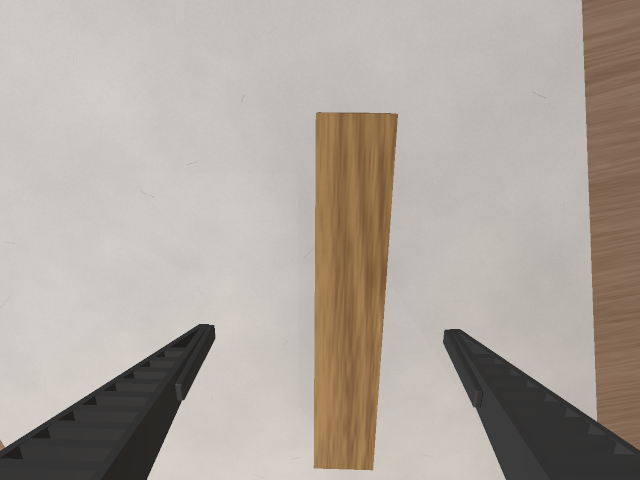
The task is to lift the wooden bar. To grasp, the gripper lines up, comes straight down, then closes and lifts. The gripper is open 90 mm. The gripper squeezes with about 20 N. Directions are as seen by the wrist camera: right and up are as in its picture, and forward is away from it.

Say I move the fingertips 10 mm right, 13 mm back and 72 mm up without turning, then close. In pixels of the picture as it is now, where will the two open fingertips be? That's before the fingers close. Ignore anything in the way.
(234, 141) and (482, 143)

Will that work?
Yes

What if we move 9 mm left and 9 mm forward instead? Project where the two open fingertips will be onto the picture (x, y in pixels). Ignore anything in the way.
(200, 326) and (416, 330)

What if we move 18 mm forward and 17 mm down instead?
(226, 360) and (430, 365)

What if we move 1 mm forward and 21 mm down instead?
(215, 383) and (442, 389)

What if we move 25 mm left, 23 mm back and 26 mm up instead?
(122, 271) and (389, 275)

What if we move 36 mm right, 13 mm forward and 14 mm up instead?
(307, 292) and (518, 296)

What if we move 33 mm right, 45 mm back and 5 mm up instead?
(291, 350) and (614, 357)
